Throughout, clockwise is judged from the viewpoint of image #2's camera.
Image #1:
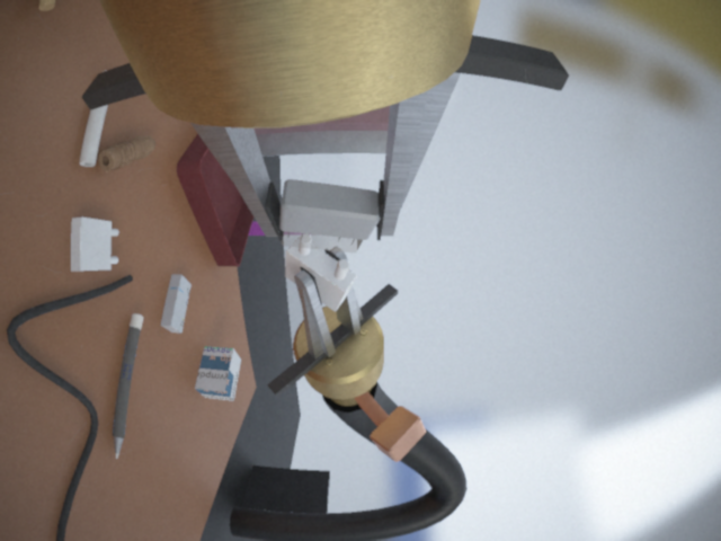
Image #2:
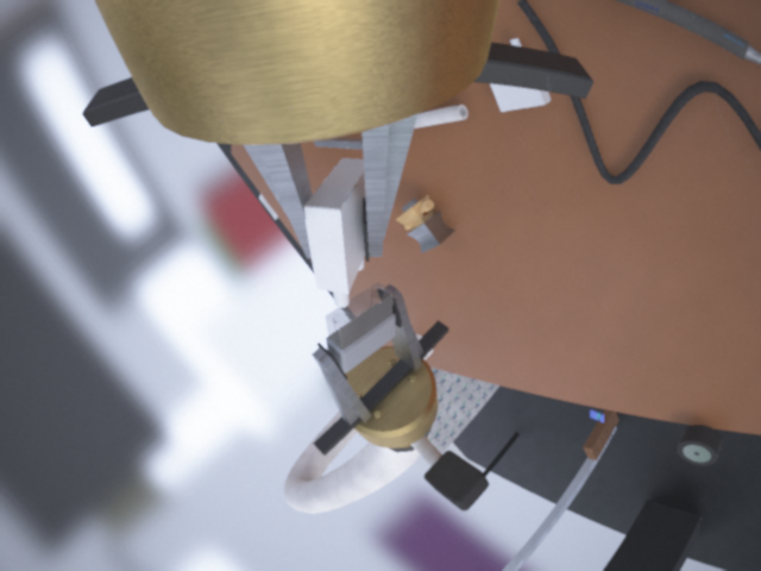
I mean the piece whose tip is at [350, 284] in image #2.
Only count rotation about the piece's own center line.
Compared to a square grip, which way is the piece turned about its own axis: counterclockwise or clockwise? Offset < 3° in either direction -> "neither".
Clockwise

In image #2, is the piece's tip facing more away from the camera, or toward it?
Away
